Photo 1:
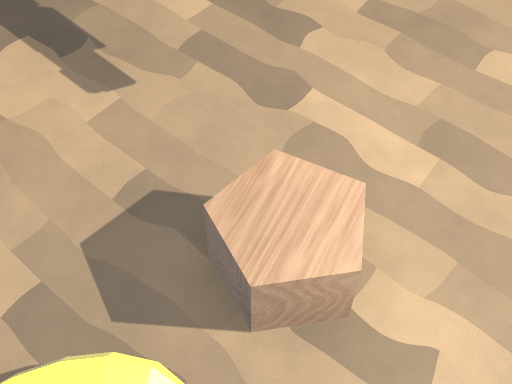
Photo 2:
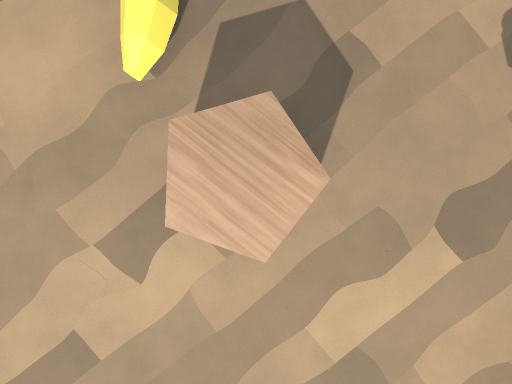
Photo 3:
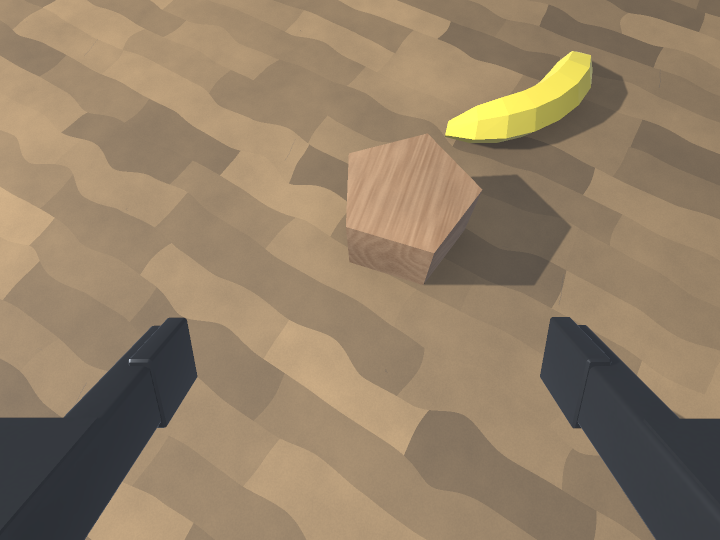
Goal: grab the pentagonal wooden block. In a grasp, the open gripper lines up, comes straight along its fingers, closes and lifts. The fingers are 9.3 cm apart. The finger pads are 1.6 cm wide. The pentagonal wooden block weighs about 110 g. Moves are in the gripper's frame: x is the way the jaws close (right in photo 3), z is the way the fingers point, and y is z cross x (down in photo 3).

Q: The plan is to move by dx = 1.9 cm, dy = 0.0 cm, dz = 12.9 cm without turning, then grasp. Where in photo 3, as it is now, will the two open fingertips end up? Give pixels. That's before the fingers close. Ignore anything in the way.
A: (317, 222) and (485, 221)

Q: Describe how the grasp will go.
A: It's held firmly, and lifts cleanly.
